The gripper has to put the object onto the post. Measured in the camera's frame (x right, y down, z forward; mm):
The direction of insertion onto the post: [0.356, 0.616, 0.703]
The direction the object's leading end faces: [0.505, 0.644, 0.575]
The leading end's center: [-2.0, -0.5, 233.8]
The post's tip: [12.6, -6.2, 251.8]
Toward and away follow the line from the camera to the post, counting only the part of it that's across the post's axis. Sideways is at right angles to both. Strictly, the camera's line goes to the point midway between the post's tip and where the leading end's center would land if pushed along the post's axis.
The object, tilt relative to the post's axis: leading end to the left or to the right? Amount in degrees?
right, 7°
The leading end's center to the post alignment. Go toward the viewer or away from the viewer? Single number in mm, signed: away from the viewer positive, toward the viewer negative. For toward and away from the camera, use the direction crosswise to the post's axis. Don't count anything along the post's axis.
11.8
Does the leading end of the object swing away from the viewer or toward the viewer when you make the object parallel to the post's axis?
away
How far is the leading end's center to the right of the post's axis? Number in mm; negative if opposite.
-15.1
